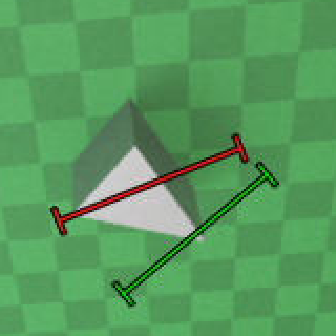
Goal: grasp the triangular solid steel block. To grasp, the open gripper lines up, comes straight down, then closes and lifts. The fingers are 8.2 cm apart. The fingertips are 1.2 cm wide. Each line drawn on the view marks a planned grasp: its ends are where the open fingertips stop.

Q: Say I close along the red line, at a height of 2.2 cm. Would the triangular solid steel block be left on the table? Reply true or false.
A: false
